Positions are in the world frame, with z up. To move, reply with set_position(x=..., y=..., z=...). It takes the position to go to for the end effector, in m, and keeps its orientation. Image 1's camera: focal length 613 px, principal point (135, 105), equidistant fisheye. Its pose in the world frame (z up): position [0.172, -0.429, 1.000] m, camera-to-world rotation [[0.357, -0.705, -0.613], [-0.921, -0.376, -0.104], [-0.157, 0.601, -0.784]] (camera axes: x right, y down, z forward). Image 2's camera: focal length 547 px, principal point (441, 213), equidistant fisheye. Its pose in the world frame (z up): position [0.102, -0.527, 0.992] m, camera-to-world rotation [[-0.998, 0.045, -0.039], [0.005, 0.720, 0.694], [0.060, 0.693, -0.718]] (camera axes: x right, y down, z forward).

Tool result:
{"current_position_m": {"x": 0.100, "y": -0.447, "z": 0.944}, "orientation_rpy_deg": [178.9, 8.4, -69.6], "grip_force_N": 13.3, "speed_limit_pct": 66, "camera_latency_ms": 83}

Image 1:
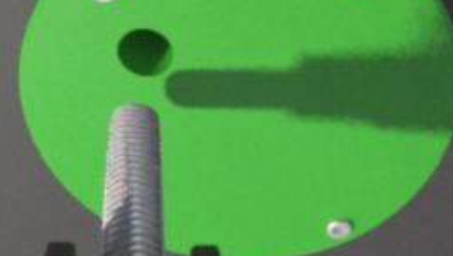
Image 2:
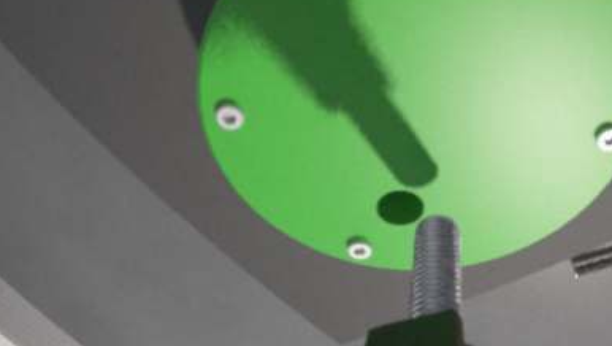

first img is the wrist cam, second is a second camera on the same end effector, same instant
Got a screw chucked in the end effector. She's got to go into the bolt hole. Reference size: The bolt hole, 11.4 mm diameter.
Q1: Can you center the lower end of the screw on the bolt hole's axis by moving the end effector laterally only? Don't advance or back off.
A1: set_position(x=0.108, y=-0.444, z=0.944)
